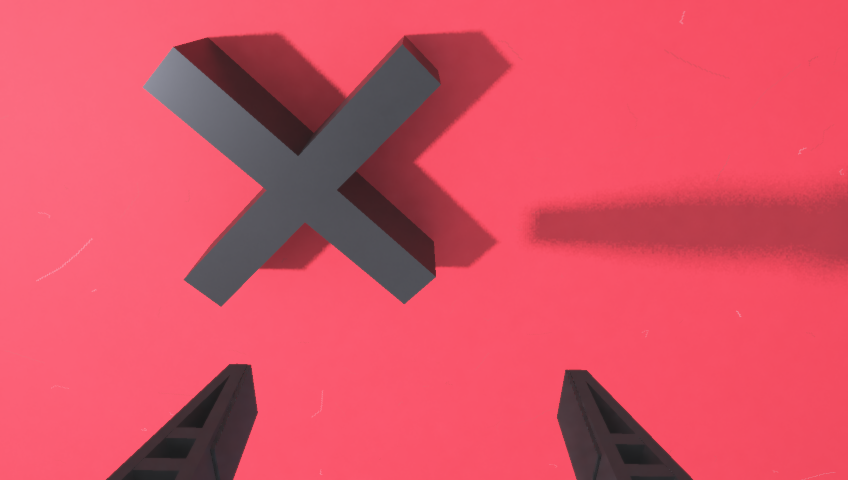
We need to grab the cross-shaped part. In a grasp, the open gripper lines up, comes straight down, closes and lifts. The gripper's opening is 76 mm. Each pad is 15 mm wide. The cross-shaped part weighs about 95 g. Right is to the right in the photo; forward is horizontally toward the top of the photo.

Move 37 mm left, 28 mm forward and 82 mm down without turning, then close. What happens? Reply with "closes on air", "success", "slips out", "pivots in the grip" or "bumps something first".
success
